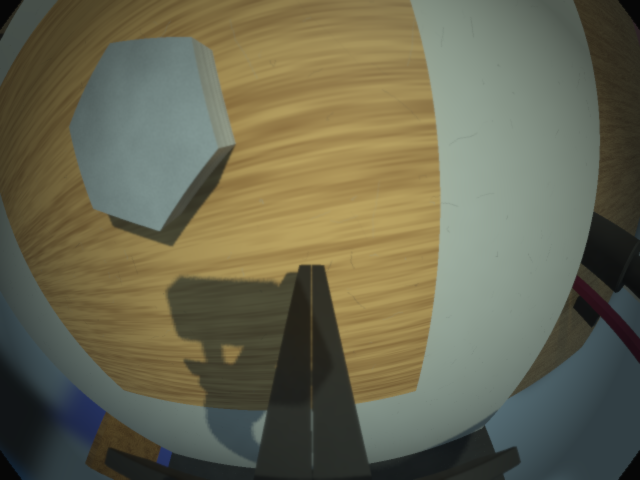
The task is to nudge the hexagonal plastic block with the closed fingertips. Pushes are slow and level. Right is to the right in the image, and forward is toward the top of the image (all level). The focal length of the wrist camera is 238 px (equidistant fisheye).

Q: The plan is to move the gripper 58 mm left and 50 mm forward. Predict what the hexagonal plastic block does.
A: It slides along with almost no turn.

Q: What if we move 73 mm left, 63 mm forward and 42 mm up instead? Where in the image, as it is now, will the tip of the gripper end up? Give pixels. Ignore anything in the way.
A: (54, 155)

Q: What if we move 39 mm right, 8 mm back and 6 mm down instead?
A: (393, 276)

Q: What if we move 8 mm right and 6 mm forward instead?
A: (329, 257)
